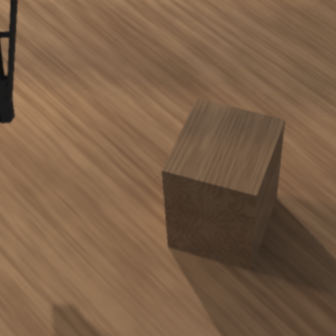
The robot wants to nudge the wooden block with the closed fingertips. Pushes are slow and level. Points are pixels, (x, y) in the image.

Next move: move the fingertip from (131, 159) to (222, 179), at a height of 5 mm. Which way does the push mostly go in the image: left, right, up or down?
right

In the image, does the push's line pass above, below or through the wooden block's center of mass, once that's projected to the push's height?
Above it

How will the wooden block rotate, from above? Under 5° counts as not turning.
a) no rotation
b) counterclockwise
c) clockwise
c
